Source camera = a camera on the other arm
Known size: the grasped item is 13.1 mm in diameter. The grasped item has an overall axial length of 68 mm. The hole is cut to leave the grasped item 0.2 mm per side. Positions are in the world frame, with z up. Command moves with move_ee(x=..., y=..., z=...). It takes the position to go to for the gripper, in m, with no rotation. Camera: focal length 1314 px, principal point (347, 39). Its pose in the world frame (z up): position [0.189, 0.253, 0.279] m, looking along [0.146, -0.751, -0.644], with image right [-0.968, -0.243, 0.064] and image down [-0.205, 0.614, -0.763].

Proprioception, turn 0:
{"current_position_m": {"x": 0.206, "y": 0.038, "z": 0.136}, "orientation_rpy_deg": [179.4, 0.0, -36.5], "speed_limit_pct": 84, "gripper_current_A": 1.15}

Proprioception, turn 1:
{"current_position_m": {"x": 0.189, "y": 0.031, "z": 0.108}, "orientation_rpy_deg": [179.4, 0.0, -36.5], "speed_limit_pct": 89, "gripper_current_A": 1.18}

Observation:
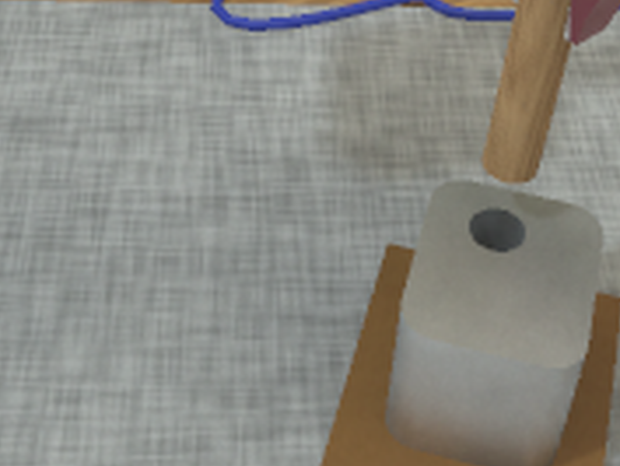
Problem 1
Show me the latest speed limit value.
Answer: 89%

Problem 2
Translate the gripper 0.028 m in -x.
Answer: move_ee(x=0.161, y=0.031, z=0.108)
